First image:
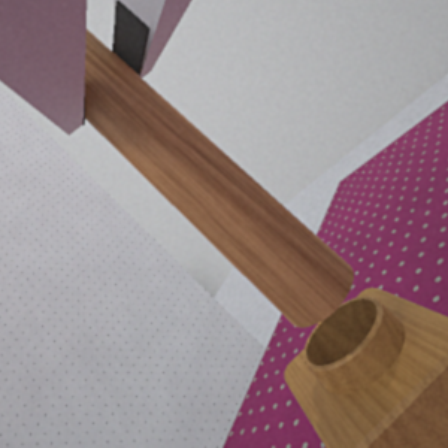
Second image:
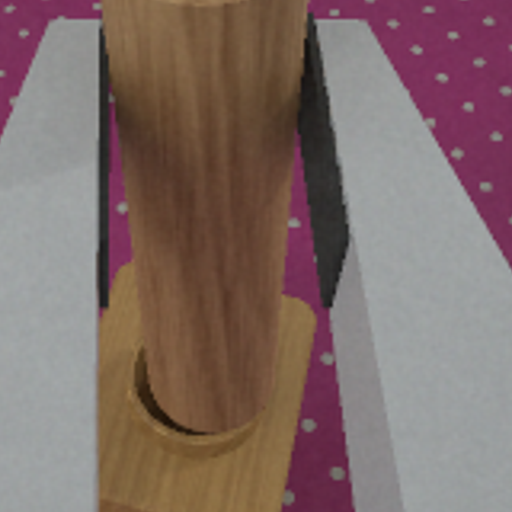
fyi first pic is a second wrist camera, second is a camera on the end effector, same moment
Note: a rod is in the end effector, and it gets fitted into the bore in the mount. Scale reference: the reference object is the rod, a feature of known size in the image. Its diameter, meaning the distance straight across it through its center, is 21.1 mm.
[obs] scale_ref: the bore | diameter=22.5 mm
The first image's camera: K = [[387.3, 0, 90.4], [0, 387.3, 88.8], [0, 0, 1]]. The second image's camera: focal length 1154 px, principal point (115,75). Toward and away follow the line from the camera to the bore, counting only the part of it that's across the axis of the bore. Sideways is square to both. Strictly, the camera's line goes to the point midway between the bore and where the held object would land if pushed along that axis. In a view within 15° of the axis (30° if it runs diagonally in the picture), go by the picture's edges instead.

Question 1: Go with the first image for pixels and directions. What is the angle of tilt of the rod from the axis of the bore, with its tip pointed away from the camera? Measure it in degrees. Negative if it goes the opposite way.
6
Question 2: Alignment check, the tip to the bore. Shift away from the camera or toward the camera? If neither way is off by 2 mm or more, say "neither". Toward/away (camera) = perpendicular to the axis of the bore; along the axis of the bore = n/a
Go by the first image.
away
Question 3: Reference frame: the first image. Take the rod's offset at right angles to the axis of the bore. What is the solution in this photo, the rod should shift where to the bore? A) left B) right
A
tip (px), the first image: (319,293)
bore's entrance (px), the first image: (339,330)
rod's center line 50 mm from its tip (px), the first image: (173,155)
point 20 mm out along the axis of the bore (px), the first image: (276,265)
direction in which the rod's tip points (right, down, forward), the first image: [0.70, 0.67, -0.26]
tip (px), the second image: (211,371)
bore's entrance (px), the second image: (197,375)
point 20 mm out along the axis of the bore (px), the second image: (203,316)
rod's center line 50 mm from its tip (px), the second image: (208,218)
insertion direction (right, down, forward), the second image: [0.00, 0.67, 0.74]
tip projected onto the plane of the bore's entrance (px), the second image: (207,398)
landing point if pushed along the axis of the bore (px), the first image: (353,327)
